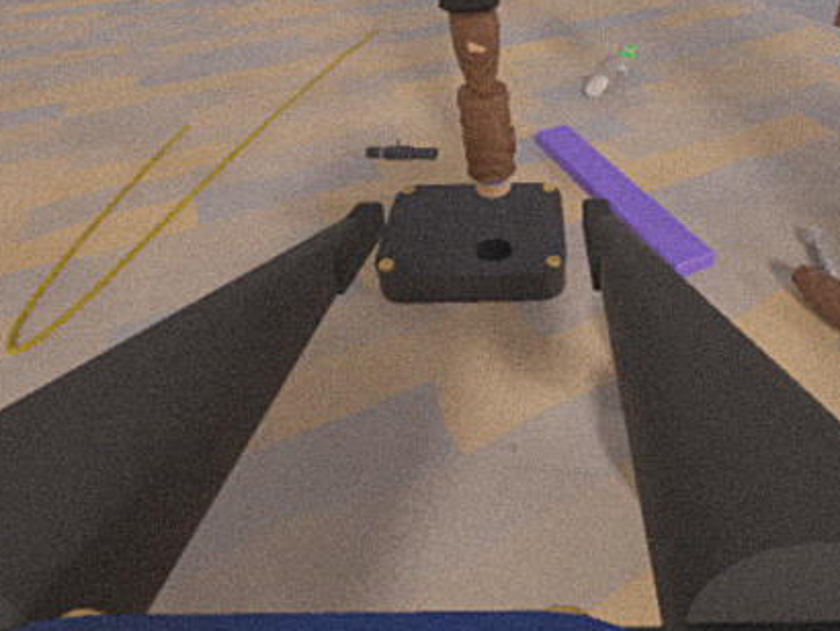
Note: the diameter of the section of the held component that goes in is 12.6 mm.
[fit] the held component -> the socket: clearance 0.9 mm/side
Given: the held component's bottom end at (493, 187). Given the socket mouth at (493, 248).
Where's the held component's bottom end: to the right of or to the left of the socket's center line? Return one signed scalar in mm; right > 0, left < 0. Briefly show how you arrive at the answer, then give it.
Bottom at (493, 187), socket at (493, 248)
Gap along the axis ≈ 26.5 mm
Pushed straight in, it lands at (497, 243)
Its miss has a component of 4.4 px right
Scale that way ≈ 2.54 px/mm
Offset = 4.4 / 2.54 = 1.7 mm
Answer: 1.7

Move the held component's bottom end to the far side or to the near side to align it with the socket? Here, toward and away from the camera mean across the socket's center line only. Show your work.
Bottom at (493, 187), socket at (493, 248)
Gap along the axis ≈ 26.5 mm
Pushed straight in, it lands at (497, 243)
Its miss has a component of 4.7 px to the far side
Scale that way ≈ 1.61 px/mm
Offset = 4.7 / 1.61 = 2.9 mm
Answer: near side

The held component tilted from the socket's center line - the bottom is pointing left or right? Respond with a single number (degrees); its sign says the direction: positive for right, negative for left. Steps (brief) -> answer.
Bottom at (493, 187)
50 mm back along its center line: (478, 59)
If it were straight, that would be at (485, 57)
The difference has a component of 6.7 px left
At about 3.15 px/mm, that's 6.7 / 3.15 = 2.1 mm
Its top leans asin(2.1 / 50) = 2° that way, so its bottom points right
Answer: 2

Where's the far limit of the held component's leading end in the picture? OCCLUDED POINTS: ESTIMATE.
(493, 178)

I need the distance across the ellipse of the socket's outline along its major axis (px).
37

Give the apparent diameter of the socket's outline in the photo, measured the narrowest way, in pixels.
23

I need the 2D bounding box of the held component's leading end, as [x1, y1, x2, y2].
[477, 178, 510, 197]

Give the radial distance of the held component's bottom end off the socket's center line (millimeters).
3.4
